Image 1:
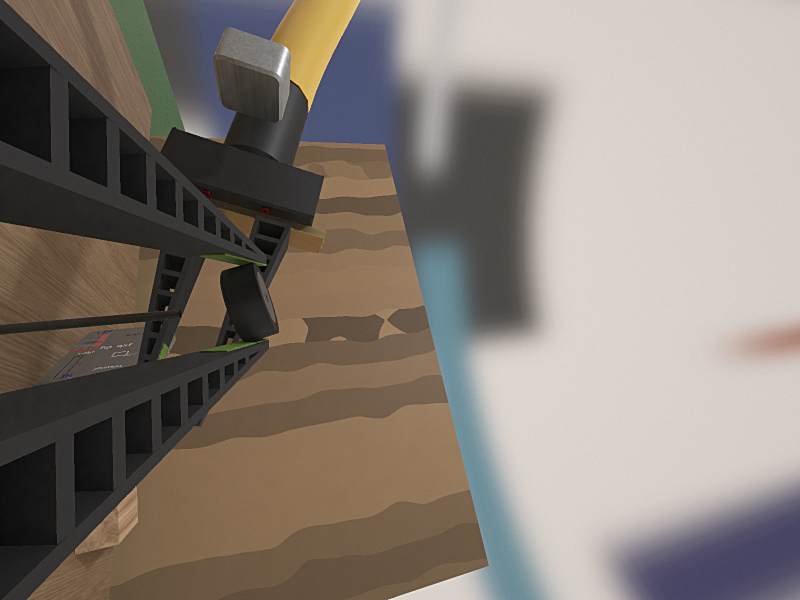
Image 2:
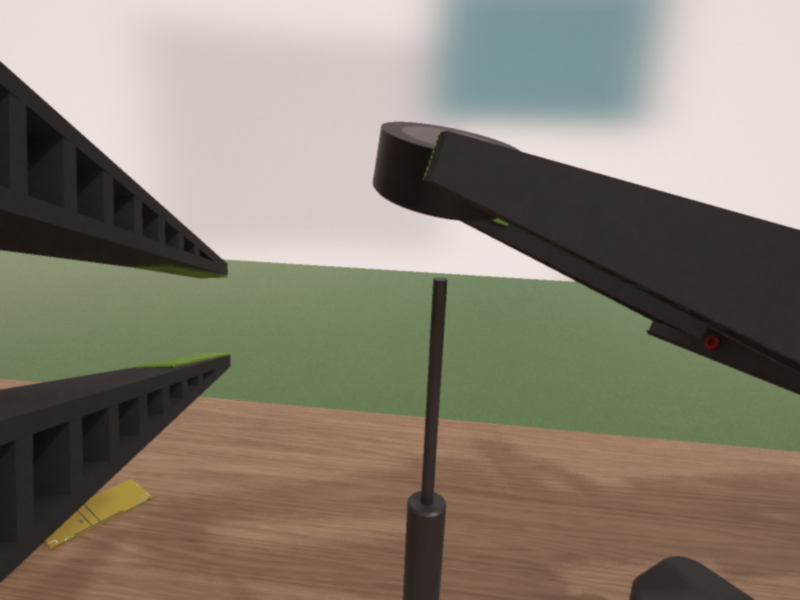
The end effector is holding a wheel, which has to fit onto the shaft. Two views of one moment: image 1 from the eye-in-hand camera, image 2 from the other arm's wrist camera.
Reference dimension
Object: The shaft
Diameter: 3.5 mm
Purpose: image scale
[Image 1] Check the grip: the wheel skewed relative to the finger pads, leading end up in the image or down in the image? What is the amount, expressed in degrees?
Down, 16 degrees
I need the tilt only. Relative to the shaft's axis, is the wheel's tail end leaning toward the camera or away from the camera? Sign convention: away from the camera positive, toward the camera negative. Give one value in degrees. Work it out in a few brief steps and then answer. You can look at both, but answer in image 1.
If it were straight, the wheel would be seen about 83° from end-on
It's seen about 79° from end-on
Its tail end leans 83 - 79 = 4° toward the camera, so its leading end points away from the camera
Final answer: -4
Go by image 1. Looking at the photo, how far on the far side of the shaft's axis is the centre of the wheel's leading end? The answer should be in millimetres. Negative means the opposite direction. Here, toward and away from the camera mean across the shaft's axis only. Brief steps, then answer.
Image 1: leading end at x=234, y=307, shaft at x=180, y=314
Image 2: leading end at x=439, y=197, shaft at x=440, y=279
Let g be the gap along the axis, d the offset away from image 1's camera, and s the offset downward in image 1
s ≈ -0.8 mm
In image 1 it looks 19.3 mm out along the axis: 0.97 g + 0.23 d = 19.3
In image 2 it looks -1.3 mm across the axis (right is positive): -0.93 d - 0.37 s = -1.3
Solving: g = 19.5 mm, d = 1.7 mm
Final answer: 1.7
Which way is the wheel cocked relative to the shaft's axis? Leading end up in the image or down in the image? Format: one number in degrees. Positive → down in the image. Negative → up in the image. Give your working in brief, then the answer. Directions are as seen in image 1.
Leading end at x=234, y=307
10 mm back along its center line: x=259, y=299
If it were straight, that would be at x=260, y=305
The difference has a component of 5.4 px up in the image
At about 2.4 px/mm, that's 5.4 / 2.4 = 2.3 mm
Its tail end leans asin(2.3 / 10) = 13° that way, so its leading end points down in the image
Final answer: 13
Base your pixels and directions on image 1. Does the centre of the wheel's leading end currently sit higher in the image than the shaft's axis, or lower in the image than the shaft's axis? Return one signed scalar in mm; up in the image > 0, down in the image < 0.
0.8
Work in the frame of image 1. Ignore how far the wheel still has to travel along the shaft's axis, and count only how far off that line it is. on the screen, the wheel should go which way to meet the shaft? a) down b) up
a
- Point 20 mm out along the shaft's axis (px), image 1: x=235, y=309
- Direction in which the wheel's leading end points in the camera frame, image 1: [-0.93, 0.31, -0.21]
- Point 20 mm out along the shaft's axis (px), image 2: x=445, y=194
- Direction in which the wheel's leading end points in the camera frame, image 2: [-0.18, 0.87, 0.46]
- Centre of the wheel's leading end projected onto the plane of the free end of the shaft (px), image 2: x=434, y=280
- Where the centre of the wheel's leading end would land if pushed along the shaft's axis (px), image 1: x=181, y=312
